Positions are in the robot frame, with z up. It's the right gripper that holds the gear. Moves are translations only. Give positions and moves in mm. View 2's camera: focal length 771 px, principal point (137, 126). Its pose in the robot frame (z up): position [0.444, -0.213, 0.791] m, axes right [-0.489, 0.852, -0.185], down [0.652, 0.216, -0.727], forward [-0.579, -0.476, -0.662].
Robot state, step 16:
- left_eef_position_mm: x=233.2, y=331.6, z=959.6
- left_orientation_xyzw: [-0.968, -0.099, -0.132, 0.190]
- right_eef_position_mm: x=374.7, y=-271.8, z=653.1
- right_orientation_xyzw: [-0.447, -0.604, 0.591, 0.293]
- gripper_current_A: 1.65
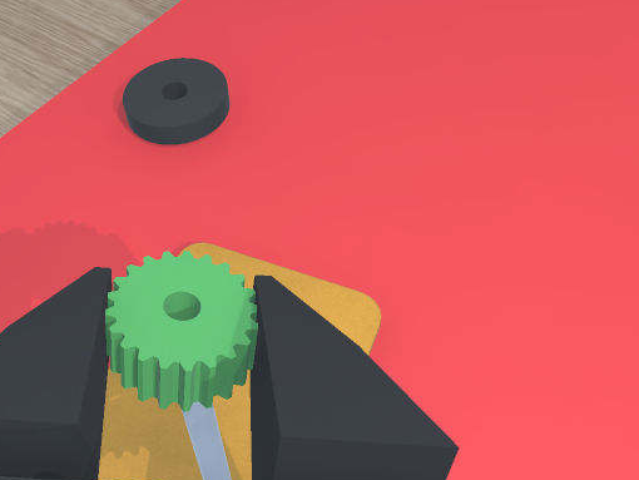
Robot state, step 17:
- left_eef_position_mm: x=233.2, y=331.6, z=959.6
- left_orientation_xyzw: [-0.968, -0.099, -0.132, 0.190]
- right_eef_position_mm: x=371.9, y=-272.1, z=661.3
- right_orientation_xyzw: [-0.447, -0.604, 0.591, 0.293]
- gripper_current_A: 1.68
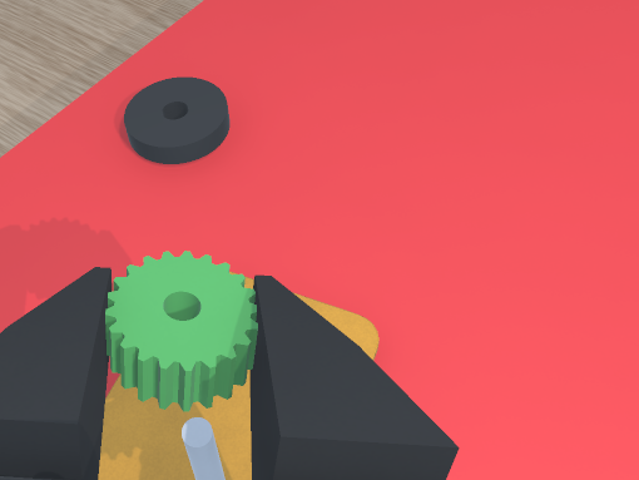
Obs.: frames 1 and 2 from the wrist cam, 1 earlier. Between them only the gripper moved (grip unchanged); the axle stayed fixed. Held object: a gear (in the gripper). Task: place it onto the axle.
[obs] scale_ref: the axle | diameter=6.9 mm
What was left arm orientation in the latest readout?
[-0.968, -0.099, -0.132, 0.190]
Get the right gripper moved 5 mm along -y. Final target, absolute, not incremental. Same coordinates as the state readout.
x=371.9, y=-277.1, z=661.3
